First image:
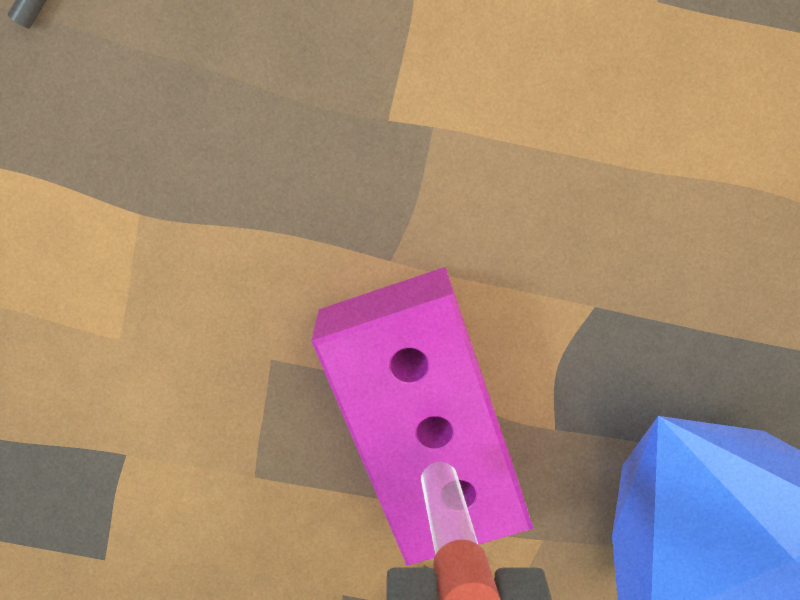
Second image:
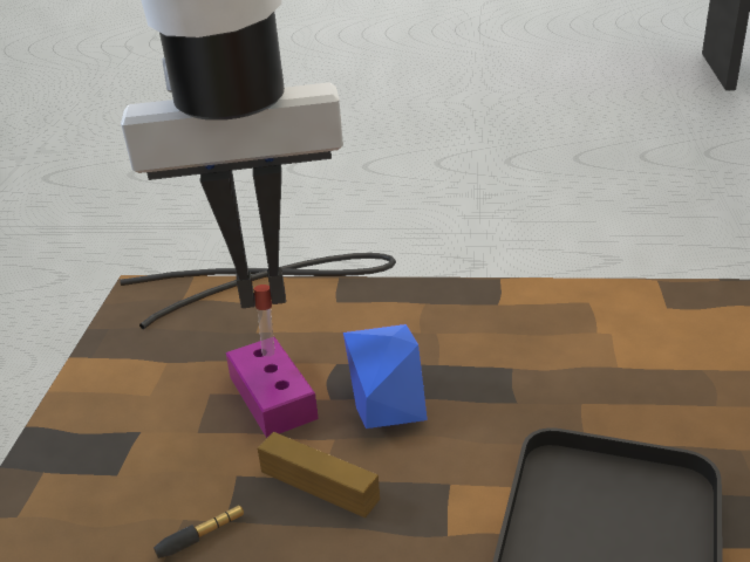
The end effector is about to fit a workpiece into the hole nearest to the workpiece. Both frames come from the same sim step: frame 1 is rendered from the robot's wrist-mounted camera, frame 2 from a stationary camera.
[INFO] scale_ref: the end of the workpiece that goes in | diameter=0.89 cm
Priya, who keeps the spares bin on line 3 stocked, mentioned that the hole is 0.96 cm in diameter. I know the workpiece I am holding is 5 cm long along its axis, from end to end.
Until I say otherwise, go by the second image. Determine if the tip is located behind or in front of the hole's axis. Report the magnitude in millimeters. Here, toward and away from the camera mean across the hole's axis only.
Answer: In front, 3.2 mm
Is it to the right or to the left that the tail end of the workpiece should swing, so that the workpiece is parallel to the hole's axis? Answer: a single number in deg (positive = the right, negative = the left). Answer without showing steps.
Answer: -2.8
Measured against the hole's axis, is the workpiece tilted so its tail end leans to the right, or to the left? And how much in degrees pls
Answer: Right, 2.8°
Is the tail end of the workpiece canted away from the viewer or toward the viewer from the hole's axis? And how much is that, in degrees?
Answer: Away, 6.3°
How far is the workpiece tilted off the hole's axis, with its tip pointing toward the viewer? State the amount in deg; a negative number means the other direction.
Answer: 6.3
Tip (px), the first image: [438, 476]
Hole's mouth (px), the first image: [434, 433]
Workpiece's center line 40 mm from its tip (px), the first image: [463, 576]
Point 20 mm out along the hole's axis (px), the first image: [440, 476]
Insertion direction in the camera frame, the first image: [-0.01, -0.34, 0.94]
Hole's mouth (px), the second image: [270, 368]
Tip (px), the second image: [268, 353]
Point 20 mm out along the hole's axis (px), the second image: [267, 345]
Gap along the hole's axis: 15.2 mm
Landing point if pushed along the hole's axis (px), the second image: [271, 371]
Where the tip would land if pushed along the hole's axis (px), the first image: [434, 443]
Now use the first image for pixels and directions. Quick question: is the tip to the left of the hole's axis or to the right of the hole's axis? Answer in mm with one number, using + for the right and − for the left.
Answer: -0.4
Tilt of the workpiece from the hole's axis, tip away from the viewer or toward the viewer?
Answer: Away
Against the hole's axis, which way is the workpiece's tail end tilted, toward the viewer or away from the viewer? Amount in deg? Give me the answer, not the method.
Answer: Toward, 6.1°
